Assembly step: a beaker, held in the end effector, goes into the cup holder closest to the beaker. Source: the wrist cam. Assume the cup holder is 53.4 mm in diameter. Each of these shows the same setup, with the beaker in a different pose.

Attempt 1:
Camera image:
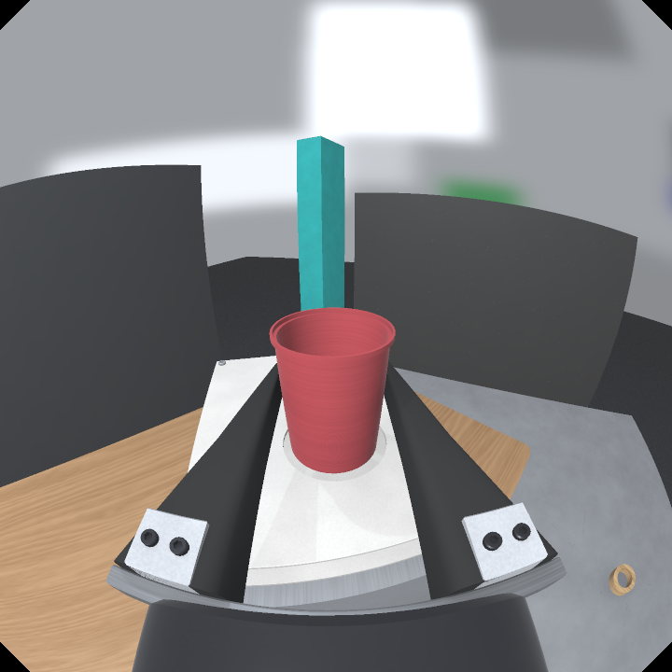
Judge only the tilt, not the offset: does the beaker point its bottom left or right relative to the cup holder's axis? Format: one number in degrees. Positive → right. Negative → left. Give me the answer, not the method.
0

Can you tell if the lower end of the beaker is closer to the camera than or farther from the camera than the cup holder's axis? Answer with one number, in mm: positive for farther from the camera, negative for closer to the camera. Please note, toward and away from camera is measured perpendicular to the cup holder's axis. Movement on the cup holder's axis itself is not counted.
-0.4

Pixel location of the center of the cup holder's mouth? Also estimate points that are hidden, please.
(334, 440)

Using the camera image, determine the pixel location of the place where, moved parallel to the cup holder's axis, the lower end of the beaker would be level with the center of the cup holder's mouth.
(333, 440)

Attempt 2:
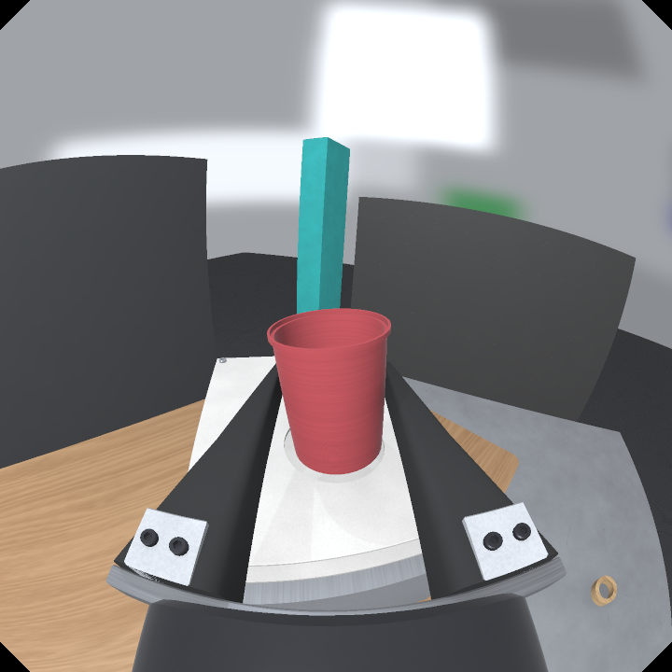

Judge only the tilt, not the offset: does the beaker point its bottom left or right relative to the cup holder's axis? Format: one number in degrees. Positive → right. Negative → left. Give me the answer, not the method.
7

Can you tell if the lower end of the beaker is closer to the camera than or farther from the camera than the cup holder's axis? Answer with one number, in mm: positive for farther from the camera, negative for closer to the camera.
-4.6

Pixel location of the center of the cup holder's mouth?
(334, 442)

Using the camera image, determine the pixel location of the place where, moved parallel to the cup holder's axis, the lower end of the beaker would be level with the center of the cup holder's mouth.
(337, 449)

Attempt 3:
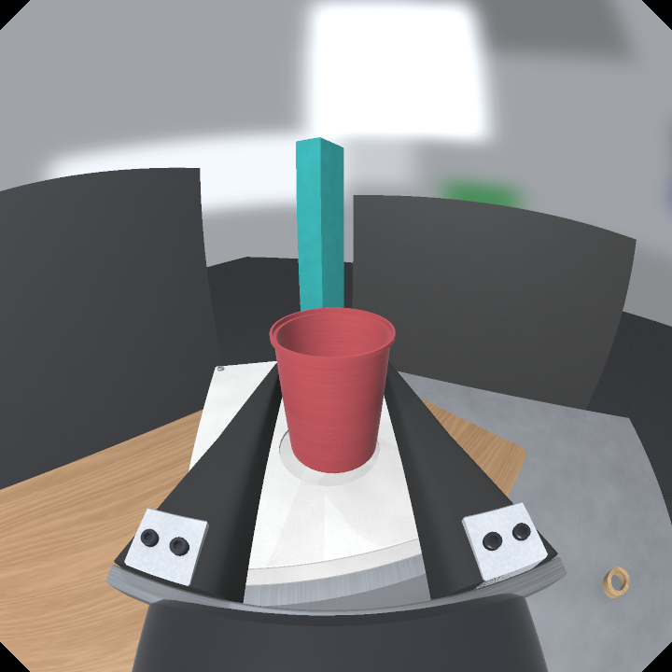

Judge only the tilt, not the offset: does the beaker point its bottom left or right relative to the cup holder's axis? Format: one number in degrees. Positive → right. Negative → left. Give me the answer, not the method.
0

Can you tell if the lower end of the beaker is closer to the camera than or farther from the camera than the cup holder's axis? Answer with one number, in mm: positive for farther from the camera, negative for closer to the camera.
-1.8

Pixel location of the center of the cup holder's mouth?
(329, 445)

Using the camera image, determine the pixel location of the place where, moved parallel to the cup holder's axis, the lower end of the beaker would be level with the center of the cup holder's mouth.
(333, 448)

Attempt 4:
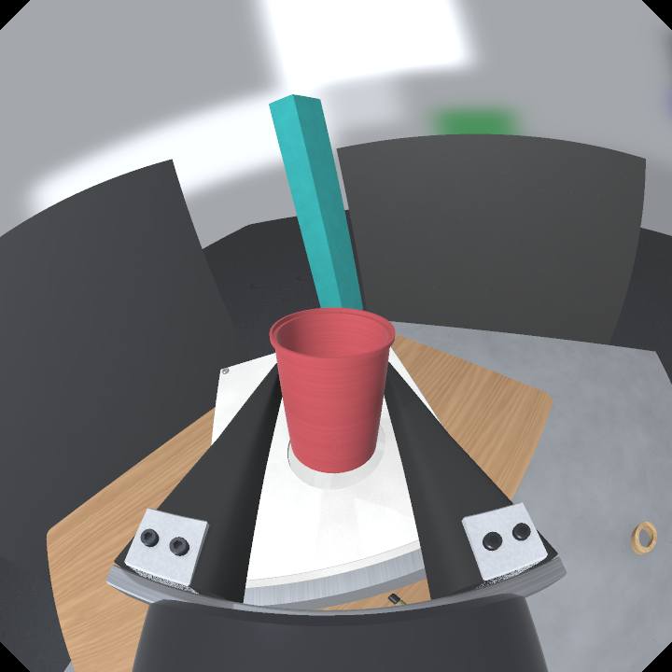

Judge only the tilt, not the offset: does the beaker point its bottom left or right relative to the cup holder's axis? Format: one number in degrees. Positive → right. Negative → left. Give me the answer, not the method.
-14

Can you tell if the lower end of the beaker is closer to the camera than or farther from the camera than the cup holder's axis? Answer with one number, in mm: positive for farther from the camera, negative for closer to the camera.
-1.3

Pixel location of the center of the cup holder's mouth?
(335, 444)

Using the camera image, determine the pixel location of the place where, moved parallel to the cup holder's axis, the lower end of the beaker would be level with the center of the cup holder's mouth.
(336, 446)

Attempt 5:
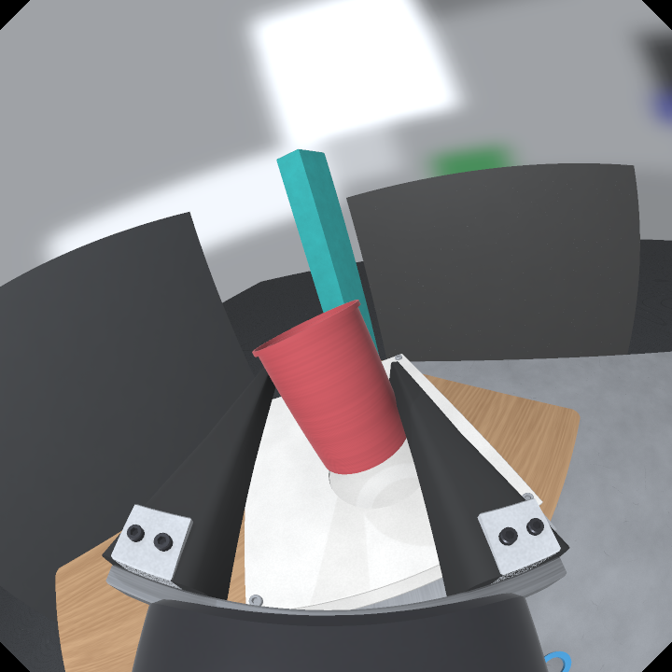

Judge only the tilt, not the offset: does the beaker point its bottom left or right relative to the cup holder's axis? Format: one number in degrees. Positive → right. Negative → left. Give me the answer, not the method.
9

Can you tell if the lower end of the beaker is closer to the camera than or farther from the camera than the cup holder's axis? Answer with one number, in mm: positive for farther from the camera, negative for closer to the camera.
-0.2

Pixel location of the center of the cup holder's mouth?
(377, 465)

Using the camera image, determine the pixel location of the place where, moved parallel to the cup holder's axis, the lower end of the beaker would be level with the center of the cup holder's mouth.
(372, 467)

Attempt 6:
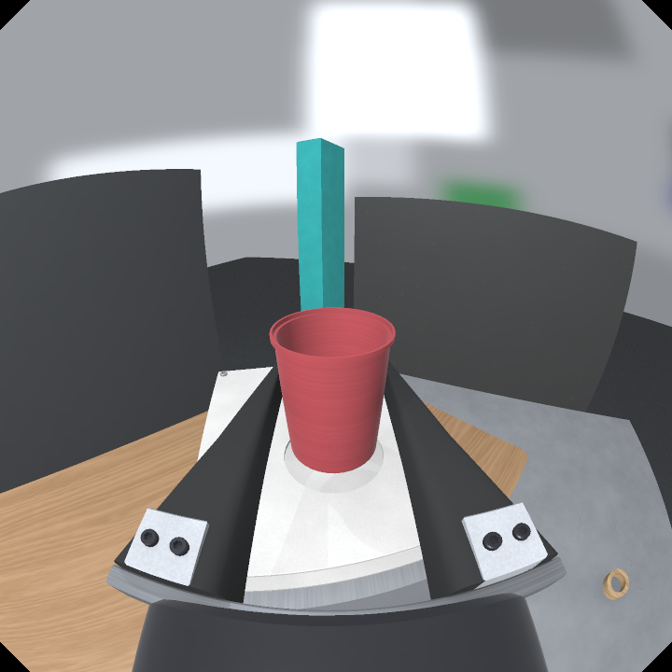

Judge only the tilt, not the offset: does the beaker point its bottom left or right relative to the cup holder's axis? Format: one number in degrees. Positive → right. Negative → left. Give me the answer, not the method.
0

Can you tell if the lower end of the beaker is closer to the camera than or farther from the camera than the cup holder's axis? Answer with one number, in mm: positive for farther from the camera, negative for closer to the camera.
0.0

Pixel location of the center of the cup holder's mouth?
(333, 452)

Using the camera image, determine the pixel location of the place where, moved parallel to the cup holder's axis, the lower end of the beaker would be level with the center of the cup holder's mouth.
(333, 452)

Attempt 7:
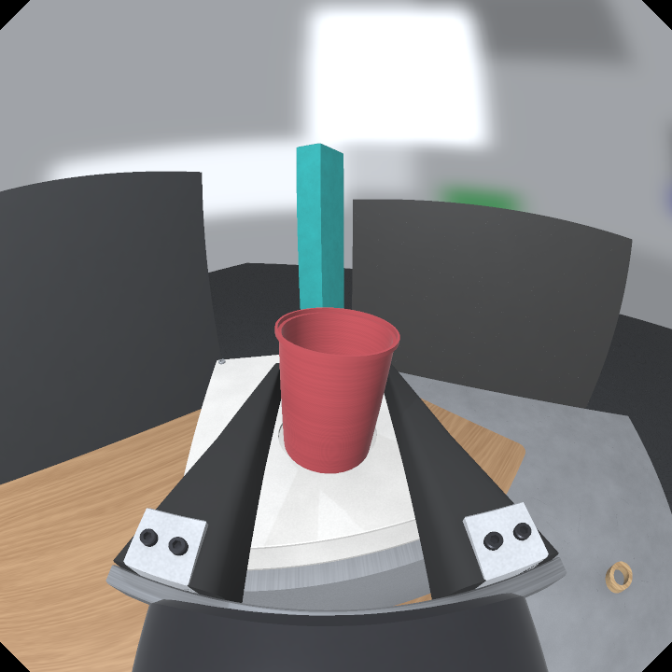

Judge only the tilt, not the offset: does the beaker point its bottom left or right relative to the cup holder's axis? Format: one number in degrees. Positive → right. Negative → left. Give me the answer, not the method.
-5

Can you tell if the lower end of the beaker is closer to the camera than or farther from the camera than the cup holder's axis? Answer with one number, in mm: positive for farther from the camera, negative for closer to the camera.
-9.3

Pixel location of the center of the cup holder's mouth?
(327, 431)

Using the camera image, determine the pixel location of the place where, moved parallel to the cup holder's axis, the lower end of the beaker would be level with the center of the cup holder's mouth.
(327, 443)

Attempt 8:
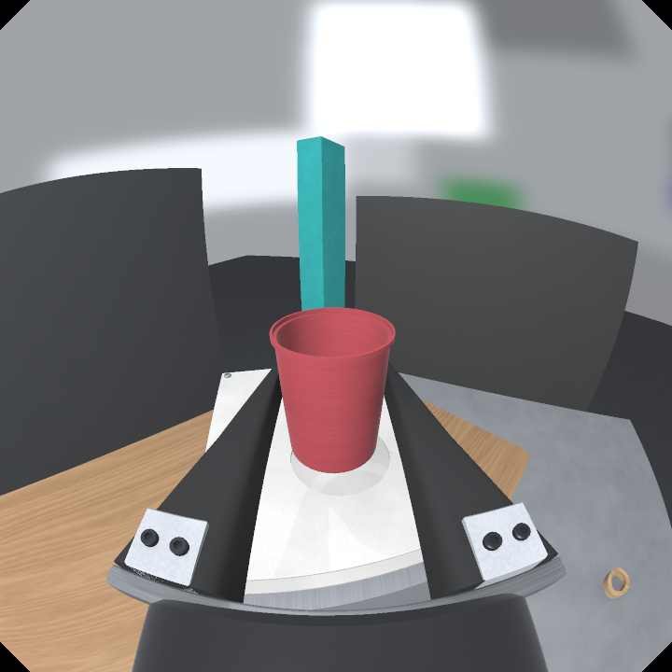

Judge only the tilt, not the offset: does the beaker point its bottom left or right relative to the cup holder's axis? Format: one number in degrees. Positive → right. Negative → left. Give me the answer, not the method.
0

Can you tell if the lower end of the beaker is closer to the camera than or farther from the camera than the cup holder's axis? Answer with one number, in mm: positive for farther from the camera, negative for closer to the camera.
0.4

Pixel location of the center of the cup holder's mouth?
(340, 455)

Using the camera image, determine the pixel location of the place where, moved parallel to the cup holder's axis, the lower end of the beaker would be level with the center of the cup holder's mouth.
(333, 454)
